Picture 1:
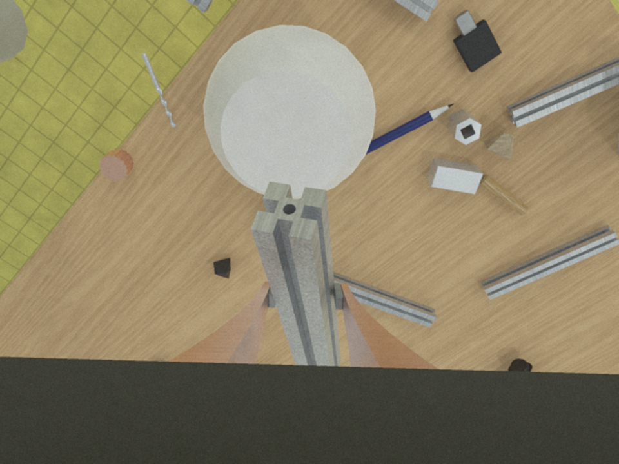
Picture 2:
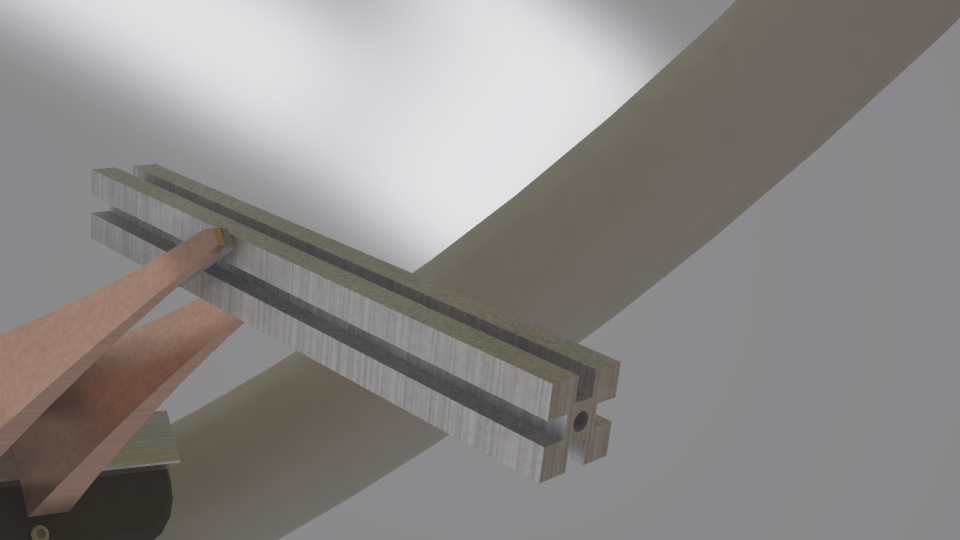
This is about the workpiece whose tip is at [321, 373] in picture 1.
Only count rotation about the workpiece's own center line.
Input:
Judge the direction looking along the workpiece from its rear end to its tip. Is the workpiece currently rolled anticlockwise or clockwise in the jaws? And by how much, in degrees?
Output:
13° clockwise

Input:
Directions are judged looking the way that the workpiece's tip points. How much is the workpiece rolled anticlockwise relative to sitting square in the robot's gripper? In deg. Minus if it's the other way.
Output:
-13
